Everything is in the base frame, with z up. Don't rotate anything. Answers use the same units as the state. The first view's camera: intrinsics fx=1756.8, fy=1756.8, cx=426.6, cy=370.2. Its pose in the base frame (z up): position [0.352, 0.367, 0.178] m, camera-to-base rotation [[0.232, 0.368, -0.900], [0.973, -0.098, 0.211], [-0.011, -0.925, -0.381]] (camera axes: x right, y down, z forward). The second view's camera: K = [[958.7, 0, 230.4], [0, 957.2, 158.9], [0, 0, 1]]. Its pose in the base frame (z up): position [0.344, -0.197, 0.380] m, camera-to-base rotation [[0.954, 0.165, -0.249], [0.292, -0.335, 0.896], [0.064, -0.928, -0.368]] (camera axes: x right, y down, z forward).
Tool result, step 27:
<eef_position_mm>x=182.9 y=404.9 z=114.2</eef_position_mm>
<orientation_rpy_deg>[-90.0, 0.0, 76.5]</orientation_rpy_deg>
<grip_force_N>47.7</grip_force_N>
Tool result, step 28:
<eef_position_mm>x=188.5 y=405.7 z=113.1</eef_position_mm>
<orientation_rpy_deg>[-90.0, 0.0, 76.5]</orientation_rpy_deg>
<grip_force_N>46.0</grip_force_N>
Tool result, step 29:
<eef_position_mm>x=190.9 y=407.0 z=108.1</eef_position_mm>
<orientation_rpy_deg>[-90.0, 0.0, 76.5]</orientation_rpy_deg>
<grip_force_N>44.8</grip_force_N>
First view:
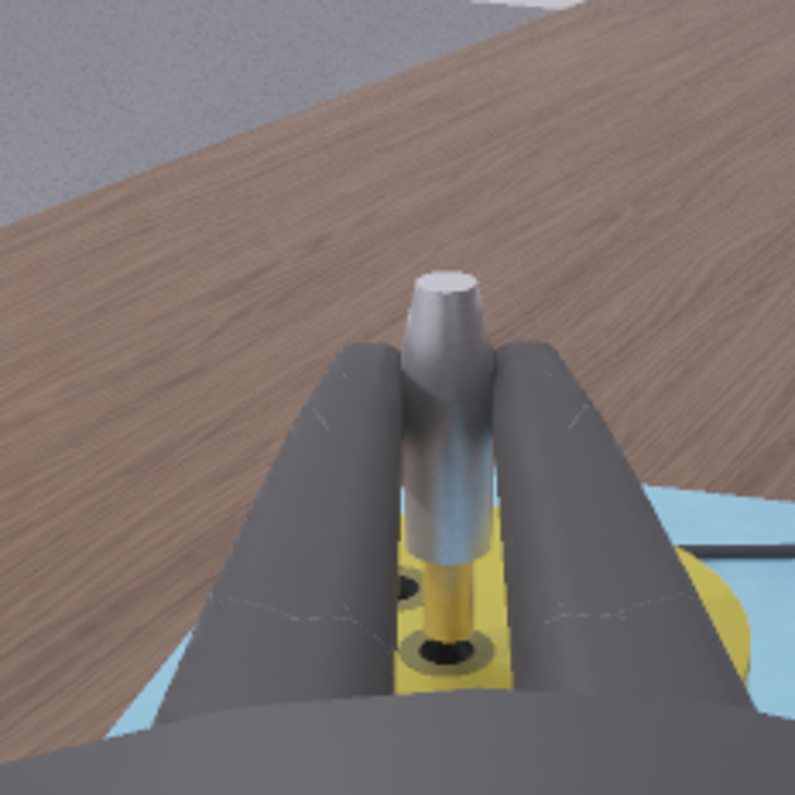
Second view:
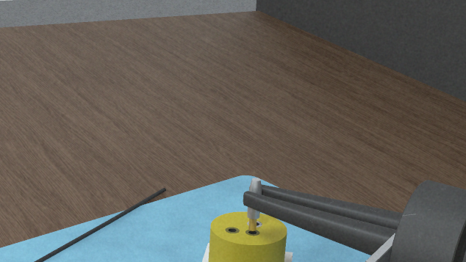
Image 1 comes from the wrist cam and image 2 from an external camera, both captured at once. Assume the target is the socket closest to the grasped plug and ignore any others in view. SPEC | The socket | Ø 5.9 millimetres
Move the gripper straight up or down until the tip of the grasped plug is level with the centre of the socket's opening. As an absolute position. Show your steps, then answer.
Now at x=190.9 y=407.0 z=108.1
Move by x=0.0 y=0.0 z=-1.5
x: 190.9 + 0.0 = 190.9
y: 407.0 + 0.0 = 407.0
z: 108.1 - 1.5 = 106.6
Answer: x=190.9 y=407.0 z=106.6

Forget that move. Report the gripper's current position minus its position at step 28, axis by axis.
x=2.4 y=1.3 z=-5.0

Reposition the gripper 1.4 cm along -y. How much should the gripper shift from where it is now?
x=0.0 y=-14.0 z=0.0
